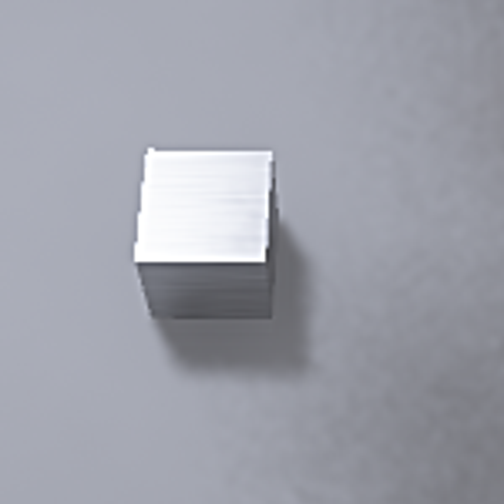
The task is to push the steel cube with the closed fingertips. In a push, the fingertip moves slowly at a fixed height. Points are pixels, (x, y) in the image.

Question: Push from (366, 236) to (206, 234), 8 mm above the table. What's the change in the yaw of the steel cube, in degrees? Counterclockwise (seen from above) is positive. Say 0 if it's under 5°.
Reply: 31
